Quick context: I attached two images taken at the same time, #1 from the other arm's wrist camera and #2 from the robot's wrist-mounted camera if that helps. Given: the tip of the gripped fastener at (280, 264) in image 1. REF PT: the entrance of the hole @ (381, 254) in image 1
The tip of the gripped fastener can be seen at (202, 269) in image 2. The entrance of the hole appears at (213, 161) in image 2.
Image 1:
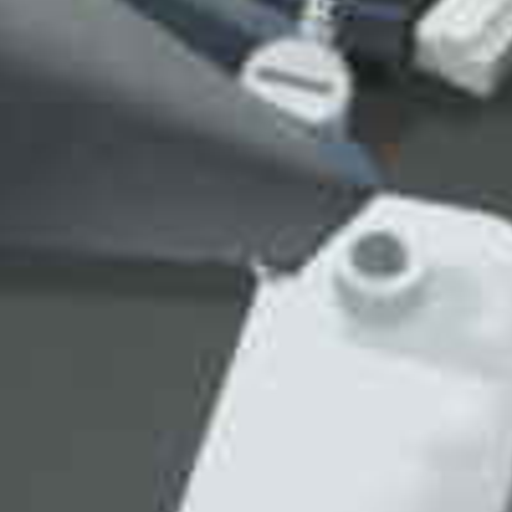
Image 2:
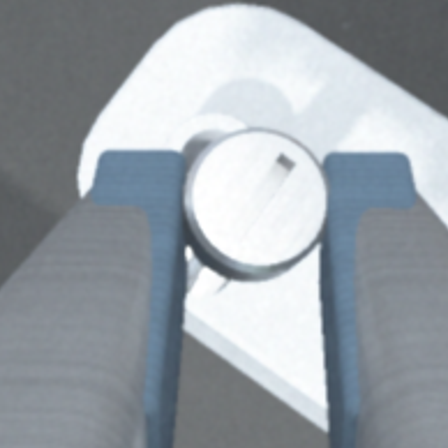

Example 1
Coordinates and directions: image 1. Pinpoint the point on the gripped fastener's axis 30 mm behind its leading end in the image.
(292, 112)

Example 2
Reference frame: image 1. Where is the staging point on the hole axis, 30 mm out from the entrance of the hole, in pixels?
(388, 68)

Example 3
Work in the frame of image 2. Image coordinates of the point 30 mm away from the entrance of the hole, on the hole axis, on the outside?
(203, 74)

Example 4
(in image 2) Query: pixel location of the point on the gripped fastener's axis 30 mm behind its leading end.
(249, 211)

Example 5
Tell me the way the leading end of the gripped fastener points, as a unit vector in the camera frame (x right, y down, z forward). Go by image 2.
[-0.17, 0.30, 0.94]

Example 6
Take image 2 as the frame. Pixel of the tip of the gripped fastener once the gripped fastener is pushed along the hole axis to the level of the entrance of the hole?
(203, 272)

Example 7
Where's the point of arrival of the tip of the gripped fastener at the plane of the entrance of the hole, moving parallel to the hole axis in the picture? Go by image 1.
(280, 277)

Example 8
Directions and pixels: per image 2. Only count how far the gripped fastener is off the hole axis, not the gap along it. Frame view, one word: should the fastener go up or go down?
up

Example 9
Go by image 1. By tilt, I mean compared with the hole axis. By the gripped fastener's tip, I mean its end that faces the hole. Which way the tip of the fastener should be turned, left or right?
It should be turned to the right.
